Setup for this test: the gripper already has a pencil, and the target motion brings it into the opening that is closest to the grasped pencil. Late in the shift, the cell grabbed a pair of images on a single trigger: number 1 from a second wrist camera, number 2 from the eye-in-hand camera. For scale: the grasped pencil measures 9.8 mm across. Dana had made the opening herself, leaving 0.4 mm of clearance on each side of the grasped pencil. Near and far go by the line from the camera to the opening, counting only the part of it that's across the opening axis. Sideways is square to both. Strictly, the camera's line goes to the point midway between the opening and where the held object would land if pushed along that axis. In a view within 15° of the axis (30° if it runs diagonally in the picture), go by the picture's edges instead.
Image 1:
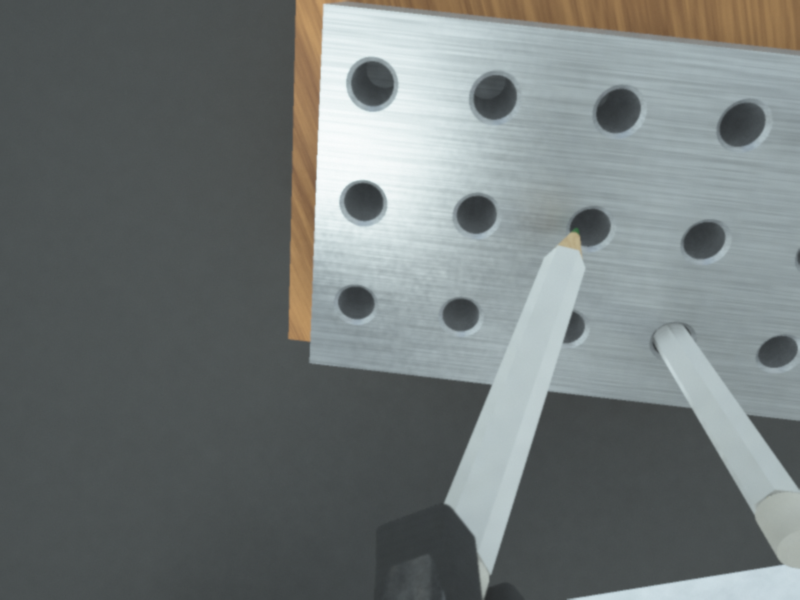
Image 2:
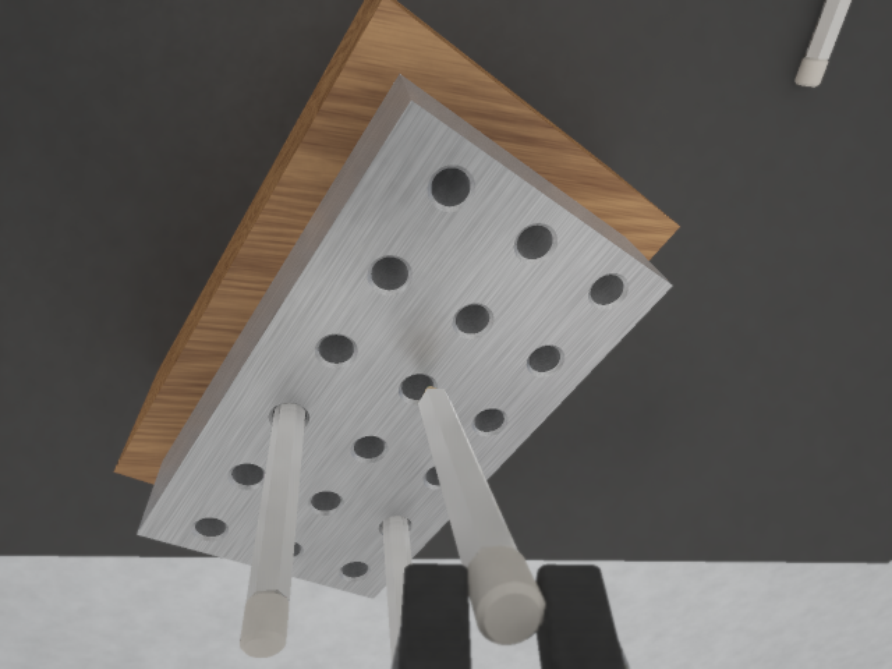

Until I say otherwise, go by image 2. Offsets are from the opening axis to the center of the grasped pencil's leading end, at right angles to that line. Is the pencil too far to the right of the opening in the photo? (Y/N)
Y
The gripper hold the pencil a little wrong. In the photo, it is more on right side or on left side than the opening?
Right side
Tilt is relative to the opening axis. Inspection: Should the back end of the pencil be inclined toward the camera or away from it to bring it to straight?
The back end should be inclined 21° away from the camera.
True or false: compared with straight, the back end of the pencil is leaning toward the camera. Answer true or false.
true
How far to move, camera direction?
2.9 mm away from the camera.
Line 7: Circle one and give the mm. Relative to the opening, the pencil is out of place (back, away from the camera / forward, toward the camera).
Forward, toward the camera, 2.9 mm
